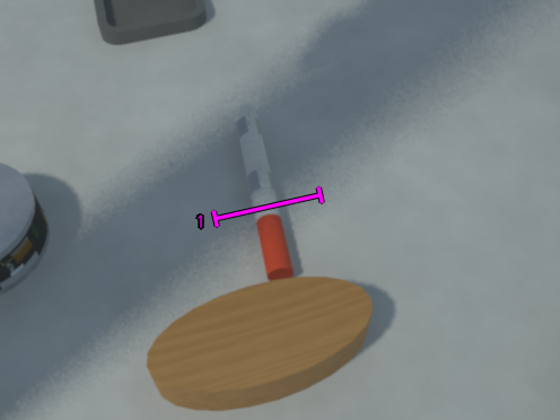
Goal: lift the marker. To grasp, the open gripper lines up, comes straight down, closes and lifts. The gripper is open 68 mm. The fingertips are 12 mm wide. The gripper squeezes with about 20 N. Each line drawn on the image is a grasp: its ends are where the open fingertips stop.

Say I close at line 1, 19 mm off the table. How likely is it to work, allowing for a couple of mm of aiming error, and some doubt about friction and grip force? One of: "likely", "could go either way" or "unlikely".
unlikely
